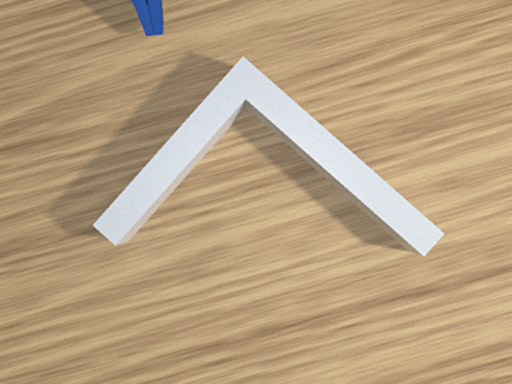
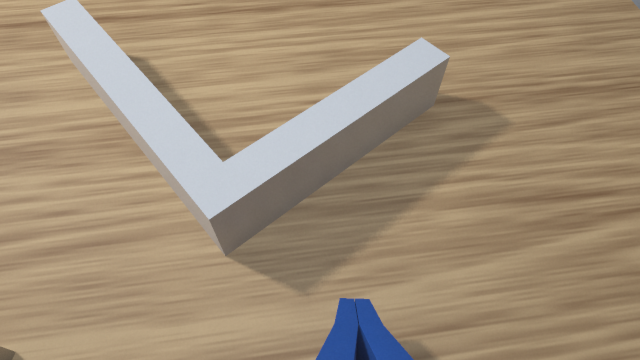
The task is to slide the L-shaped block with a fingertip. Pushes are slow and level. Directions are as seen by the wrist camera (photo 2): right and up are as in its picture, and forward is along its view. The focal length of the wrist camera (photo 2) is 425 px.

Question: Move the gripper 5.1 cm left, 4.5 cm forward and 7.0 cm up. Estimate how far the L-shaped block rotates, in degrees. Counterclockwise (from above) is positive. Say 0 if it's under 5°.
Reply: 0

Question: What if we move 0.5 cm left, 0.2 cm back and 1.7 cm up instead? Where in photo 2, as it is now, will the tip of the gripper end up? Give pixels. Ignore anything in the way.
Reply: [338, 263]

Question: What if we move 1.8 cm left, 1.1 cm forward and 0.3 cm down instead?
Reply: [297, 314]
